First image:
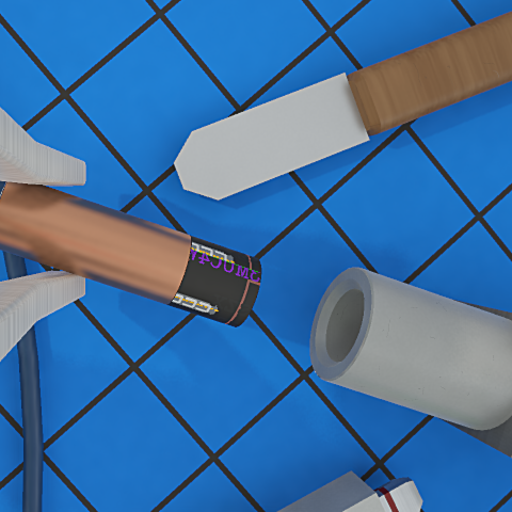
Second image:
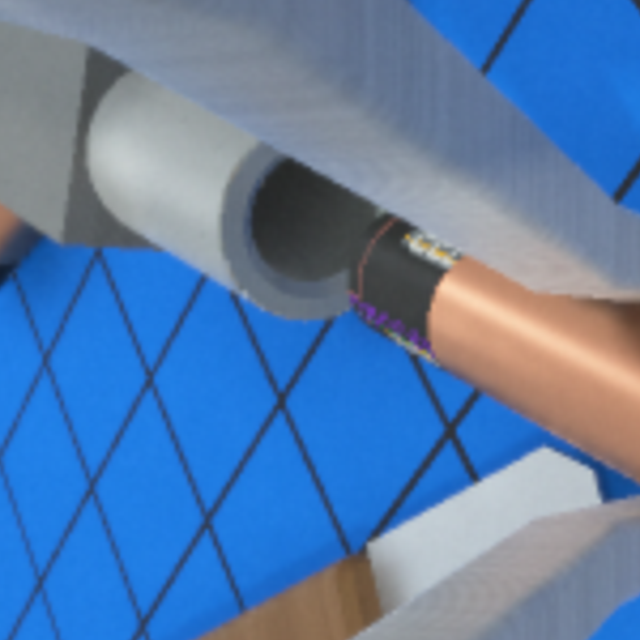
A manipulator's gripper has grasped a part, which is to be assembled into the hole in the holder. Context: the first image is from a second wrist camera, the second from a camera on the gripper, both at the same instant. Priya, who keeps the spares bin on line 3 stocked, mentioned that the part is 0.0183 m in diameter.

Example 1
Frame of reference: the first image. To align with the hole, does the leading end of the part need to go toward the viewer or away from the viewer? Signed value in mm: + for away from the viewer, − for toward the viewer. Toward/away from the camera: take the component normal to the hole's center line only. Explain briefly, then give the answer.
The first image: tip at (246, 292), hole at (338, 322)
The second image: tip at (409, 269), hole at (323, 219)
Let g be the gap along the axis, d the offset away from the first image's camera, and s the offset downward in the first image
s ≈ 0.3 mm
In the first image it looks 22.8 mm out along the axis: 0.9 g + 0.44 d = 22.8
In the second image it looks 12.2 mm out along the axis: 0.54 g + 0.78 d - 0.31 s = 12.2
Solving: g = 26.6 mm, d = -2.7 mm
Final answer: 2.7
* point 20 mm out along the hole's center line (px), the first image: (267, 298)
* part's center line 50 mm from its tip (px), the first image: (57, 229)
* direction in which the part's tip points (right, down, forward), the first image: [0.94, 0.32, 0.10]
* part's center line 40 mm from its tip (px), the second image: (603, 369)
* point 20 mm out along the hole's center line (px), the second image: (399, 258)
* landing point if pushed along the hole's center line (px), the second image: (305, 216)
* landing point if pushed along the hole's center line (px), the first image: (342, 325)
